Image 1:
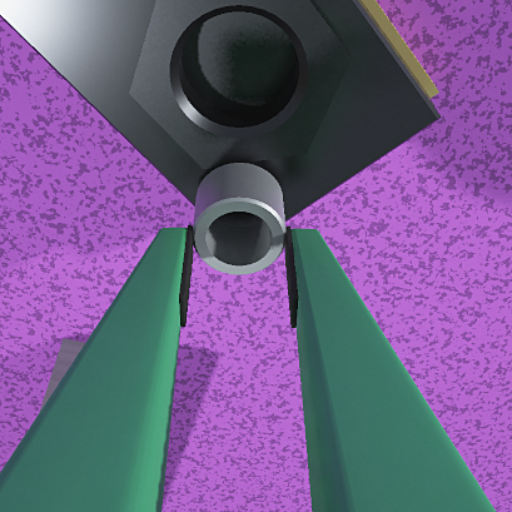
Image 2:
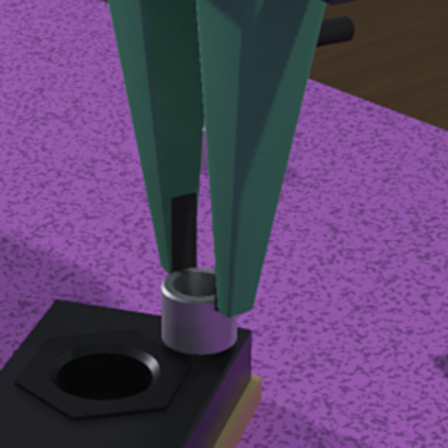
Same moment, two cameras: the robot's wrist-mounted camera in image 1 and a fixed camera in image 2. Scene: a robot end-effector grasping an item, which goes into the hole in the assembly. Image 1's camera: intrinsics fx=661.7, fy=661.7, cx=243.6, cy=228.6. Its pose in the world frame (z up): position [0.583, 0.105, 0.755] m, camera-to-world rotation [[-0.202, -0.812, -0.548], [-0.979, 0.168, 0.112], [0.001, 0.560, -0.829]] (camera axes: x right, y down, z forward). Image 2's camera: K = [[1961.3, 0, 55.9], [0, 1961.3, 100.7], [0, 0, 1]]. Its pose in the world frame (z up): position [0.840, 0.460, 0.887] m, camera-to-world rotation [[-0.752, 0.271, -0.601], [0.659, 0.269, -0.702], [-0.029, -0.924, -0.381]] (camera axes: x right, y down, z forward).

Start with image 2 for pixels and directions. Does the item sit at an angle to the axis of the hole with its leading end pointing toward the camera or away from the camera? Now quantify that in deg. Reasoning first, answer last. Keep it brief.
If it were straight, the item would be seen about 61° from end-on
It's seen about 61° from end-on
Its tail end leans 61 - 61 = 0°
Answer: 0°
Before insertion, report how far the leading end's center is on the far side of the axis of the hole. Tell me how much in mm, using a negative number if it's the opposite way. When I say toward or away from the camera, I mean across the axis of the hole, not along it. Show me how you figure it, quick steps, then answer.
Image 2: leading end at (199, 335), hole at (104, 371)
Image 1: leading end at (239, 201), hole at (239, 75)
Let g be the gap along the axis, d the offset away from image 2's camera, and s the offset to the right in image 2
s ≈ 26.0 mm
In image 2 it looks 9.2 mm out along the axis: 0.86 g + 0.5 d - 0.01 s = 9.2
In image 1 it looks 0.5 mm across the axis (right is positive): 0.86 d - 0.51 s = 0.5
Solving: g = 1.7 mm, d = 16.0 mm
Answer: 16.0
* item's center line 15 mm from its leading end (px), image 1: (239, 236)
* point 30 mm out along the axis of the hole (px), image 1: (238, 137)
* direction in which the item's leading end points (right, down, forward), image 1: [0.00, -0.56, 0.83]
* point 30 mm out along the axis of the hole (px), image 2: (102, 272)
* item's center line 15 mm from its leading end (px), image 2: (199, 287)
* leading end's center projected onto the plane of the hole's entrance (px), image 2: (199, 341)
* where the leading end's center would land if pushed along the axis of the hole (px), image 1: (239, 197)
